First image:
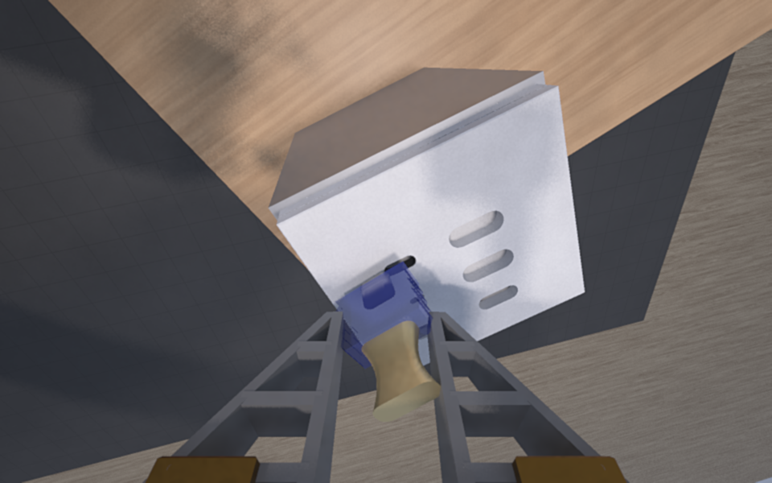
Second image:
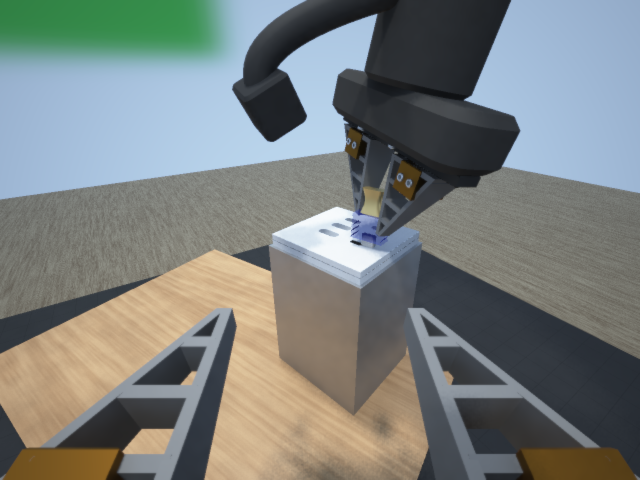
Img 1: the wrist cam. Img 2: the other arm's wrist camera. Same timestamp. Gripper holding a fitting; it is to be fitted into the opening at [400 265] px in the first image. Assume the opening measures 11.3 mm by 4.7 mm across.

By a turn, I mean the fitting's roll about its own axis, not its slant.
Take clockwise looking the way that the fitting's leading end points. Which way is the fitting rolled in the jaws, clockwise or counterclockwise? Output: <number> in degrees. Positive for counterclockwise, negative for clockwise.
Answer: 30.1
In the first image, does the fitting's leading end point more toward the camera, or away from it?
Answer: away
